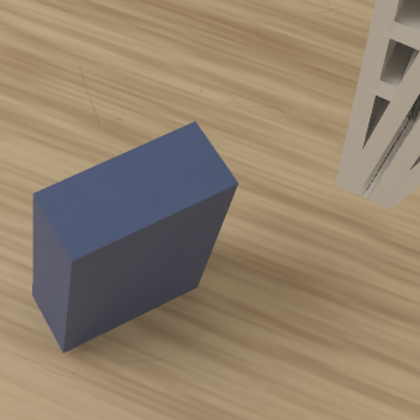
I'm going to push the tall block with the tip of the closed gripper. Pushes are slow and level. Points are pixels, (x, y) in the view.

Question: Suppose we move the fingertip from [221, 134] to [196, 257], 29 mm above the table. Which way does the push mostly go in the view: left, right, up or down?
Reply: down

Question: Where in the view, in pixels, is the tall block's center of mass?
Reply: [124, 245]

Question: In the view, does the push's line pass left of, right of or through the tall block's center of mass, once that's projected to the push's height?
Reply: Right of it

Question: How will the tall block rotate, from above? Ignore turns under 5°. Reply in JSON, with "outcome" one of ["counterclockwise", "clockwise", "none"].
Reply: {"outcome": "clockwise"}
